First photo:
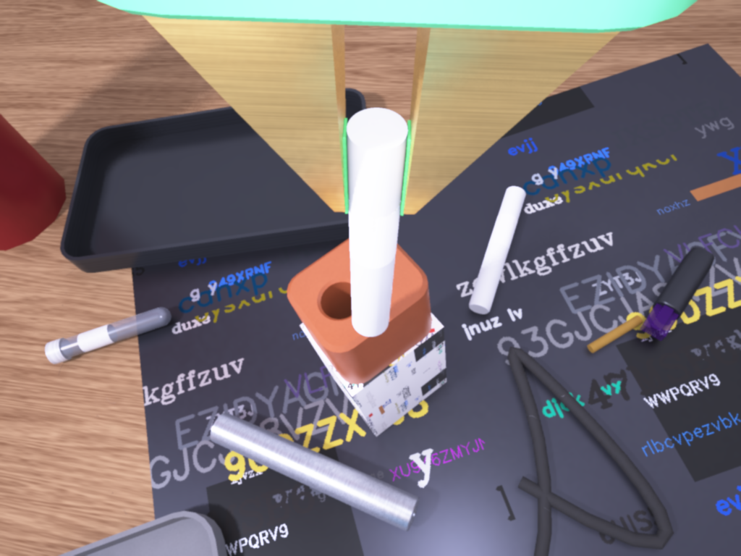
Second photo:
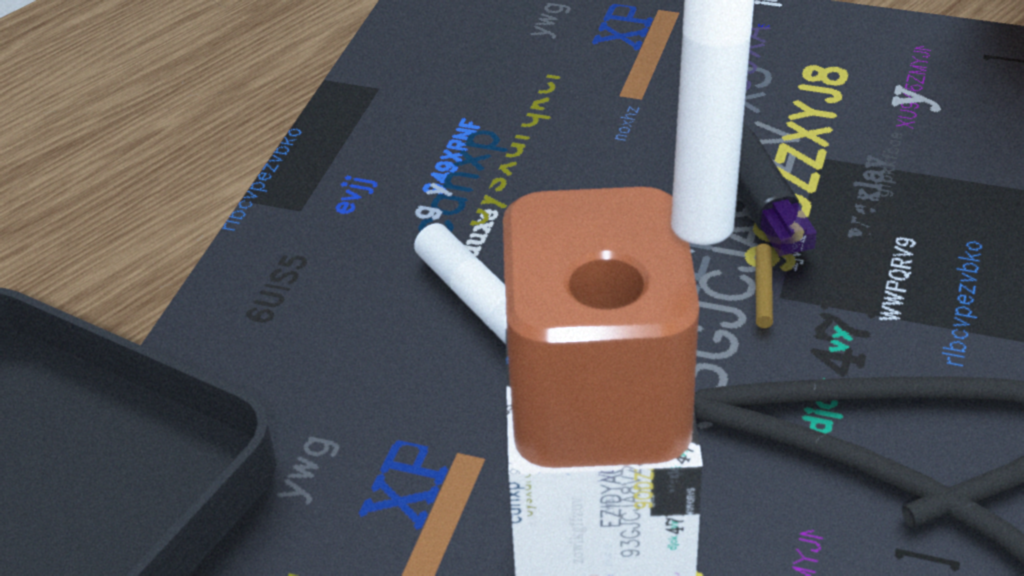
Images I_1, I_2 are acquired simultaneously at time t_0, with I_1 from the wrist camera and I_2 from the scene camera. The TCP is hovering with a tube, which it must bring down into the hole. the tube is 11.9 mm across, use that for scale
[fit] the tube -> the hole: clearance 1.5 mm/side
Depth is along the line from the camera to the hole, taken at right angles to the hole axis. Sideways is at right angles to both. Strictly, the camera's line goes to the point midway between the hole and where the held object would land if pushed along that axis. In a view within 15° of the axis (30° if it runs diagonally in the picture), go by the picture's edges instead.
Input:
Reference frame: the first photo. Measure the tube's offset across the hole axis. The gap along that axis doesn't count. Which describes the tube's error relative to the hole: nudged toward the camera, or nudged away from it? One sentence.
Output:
It's nudged toward the camera.
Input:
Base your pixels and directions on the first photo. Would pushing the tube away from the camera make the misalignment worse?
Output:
No
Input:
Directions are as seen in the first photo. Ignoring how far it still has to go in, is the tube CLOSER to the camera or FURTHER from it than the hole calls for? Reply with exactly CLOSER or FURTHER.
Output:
CLOSER
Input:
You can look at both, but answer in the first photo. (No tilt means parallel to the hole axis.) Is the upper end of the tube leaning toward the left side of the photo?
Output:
No
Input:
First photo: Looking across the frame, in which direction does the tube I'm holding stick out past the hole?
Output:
To the right.
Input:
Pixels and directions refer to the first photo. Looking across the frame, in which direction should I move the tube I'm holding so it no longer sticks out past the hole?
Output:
To the left.
